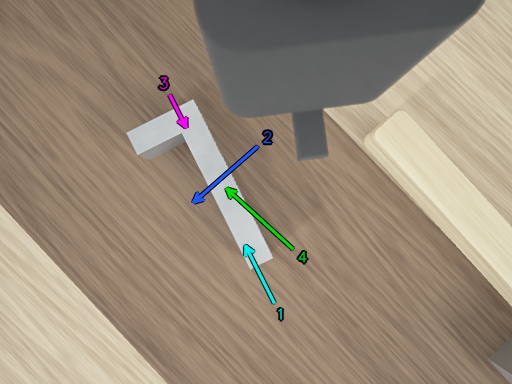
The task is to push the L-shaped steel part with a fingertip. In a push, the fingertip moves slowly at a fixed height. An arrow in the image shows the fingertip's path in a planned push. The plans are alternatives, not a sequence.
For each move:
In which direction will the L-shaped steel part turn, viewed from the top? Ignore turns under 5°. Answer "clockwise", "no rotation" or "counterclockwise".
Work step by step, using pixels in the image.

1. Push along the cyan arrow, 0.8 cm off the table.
Center of mass: (209, 174)
Path: (273, 302) to (245, 246)
The line of the push goes through the center of mass.
That leaves almost no lever to turn it.
Answer: no rotation

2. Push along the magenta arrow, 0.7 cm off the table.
Center of mass: (209, 174)
Path: (170, 95) to (185, 126)
The line of the push goes through the center of mass.
That leaves almost no lever to turn it.
Answer: no rotation
